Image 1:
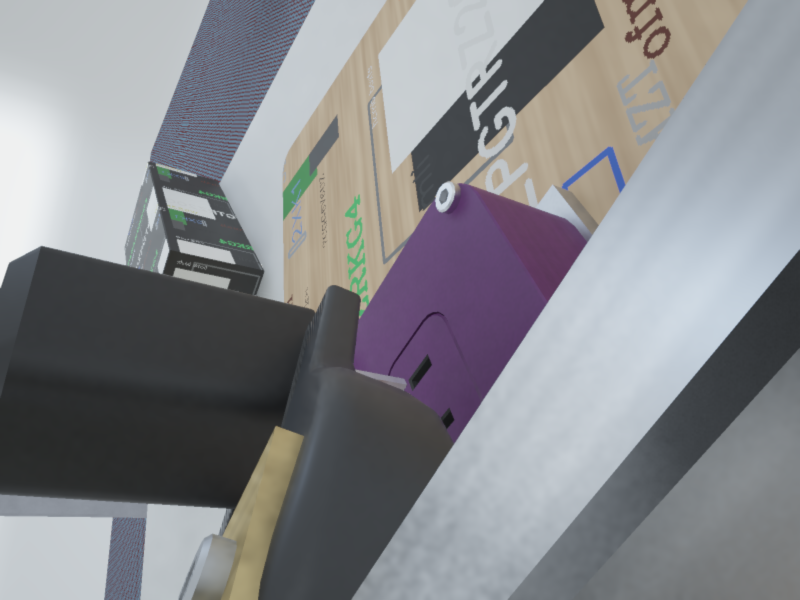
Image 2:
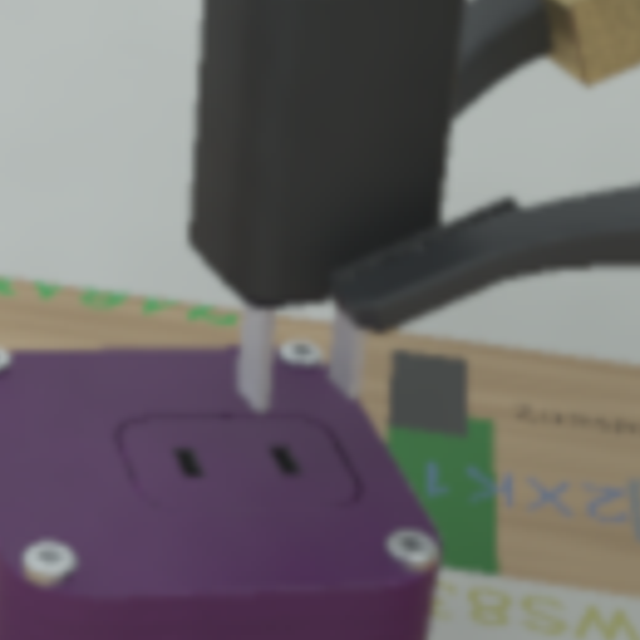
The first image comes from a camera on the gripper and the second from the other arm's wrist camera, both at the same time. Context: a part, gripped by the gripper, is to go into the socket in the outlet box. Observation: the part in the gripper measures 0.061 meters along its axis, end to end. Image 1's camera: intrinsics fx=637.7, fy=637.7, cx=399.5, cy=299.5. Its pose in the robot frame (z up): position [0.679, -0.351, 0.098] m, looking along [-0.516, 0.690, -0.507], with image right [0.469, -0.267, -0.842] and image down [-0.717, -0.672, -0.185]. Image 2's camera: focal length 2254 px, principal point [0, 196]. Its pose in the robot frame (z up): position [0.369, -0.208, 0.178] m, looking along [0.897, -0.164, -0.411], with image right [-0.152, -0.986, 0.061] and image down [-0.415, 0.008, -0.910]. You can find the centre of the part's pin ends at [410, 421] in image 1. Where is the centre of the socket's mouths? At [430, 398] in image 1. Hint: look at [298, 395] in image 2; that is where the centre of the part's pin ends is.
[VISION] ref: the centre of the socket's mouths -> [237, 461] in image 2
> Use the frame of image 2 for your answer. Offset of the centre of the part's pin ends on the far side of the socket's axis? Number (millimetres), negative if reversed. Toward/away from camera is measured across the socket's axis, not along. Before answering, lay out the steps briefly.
Image 2: tip at [298, 395], socket at [237, 461]
Image 1: tip at [410, 421], socket at [430, 398]
Let g be the gap along the axis, d the offset away from image 2's camera, and s the offset to the right in image 2
s ≈ 6.7 mm
In image 2 it looks 9.4 mm out along the axis: 0.86 g + 0.5 d - 0.01 s = 9.4
In image 1 it looks 2.7 mm out along the axis: 0.82 g - 0.52 d - 0.24 s = 2.7
Solving: g = 8.3 mm, d = 4.7 mm
So: 4.7
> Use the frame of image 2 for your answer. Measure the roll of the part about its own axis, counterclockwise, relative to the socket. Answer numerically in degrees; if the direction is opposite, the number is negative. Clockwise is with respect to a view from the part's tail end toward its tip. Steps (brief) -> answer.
Across its tip, its midline runs from [247, 401] to [349, 388]
Matched to the socket, that would run from [244, 398] to [352, 391]
So it's rolled about 8° counterclockwise
So: 8
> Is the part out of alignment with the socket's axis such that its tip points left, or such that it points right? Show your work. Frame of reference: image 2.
Tip at [298, 395]
50 mm back along its center line: [330, 24]
If it were straight, that would be at [347, 26]
The difference has a component of 17.0 px left
At about 8.51 px/mm, that's 17.0 / 8.51 = 2.0 mm
Its tail end leans asin(2.0 / 50) = 2° that way, so its tip points right
So: Right
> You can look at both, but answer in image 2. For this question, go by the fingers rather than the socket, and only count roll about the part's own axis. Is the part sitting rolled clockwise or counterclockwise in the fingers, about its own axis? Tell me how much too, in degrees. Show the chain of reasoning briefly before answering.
Across its tip, its midline runs from [247, 401] to [349, 388]
Square in the fingers, that would run from [246, 401] to [349, 388]
So it's rolled about 1° counterclockwise
So: Counterclockwise, 1°
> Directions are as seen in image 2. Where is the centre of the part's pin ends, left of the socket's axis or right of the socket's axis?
Right
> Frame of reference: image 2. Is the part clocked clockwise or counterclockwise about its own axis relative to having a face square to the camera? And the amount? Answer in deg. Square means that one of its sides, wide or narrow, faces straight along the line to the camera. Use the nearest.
Counterclockwise, 26°
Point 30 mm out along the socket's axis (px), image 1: [275, 378]
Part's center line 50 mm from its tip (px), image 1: [82, 371]
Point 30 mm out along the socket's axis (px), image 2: [262, 249]
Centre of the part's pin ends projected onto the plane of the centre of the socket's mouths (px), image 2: [291, 450]
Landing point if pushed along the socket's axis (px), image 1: [450, 425]
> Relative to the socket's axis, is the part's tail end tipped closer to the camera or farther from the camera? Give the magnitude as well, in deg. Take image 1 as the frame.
Farther, 1°
